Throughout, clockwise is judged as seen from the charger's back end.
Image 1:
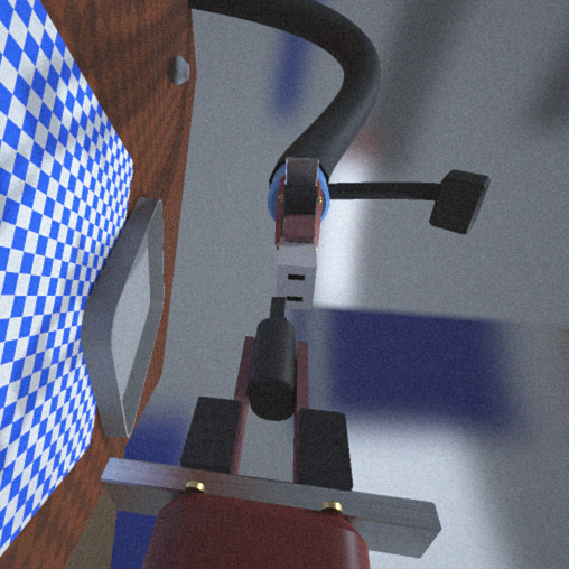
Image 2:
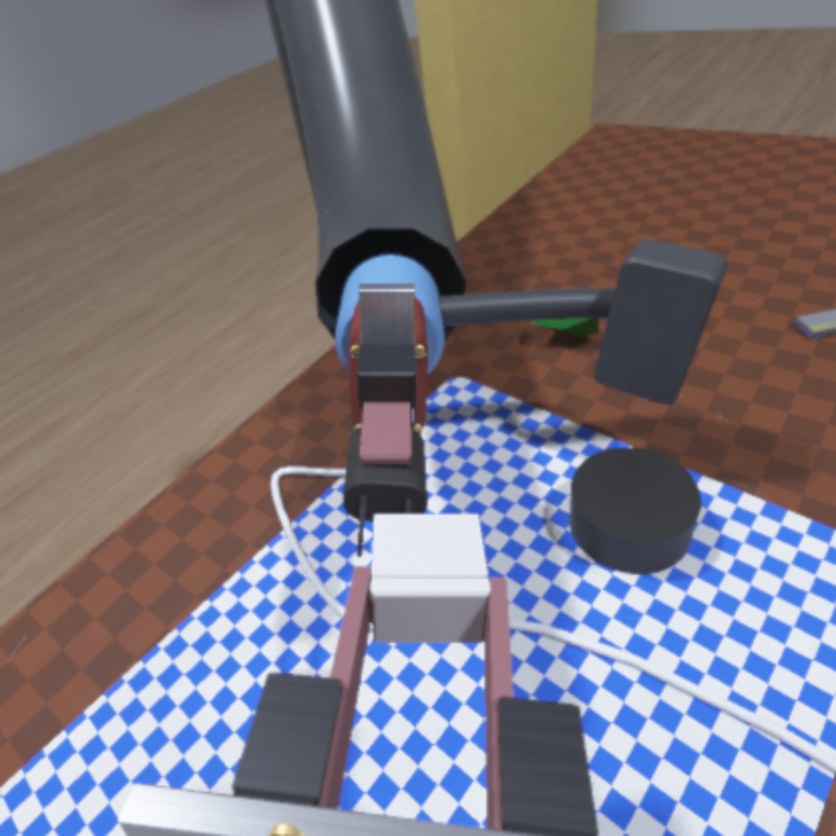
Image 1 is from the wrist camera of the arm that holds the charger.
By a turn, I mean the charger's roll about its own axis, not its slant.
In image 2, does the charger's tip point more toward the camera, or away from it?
Toward
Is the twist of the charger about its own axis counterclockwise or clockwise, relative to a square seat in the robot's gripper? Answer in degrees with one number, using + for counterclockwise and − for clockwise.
5
